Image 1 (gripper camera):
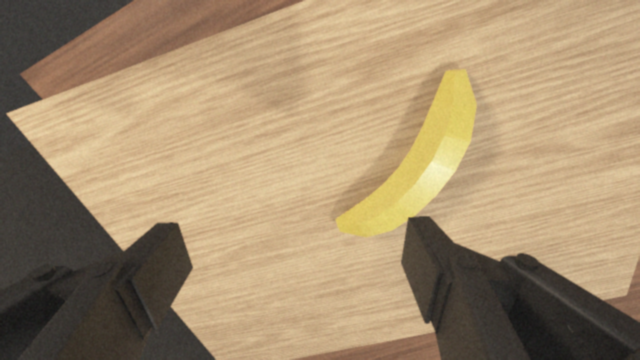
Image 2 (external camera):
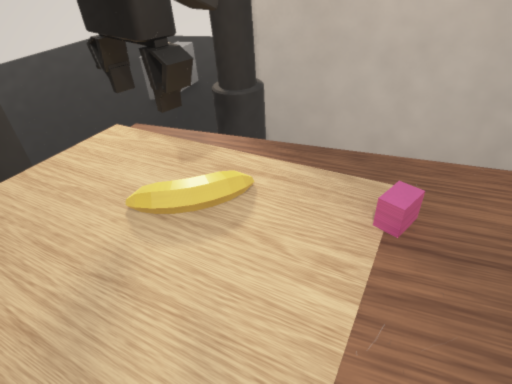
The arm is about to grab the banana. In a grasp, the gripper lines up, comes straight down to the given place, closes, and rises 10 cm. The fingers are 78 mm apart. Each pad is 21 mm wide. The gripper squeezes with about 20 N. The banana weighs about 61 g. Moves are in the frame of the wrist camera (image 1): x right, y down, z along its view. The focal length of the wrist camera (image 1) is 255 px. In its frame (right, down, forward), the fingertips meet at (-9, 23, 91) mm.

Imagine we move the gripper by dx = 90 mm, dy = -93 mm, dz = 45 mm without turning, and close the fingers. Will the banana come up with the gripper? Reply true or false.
false

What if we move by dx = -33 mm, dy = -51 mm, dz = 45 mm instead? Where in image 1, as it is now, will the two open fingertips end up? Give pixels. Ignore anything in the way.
(168, 129) and (314, 125)

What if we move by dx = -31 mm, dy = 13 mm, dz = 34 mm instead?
(159, 253) and (317, 249)

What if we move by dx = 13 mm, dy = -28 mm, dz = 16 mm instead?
(236, 169) and (421, 165)

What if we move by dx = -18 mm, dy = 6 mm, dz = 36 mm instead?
(189, 238) and (344, 234)
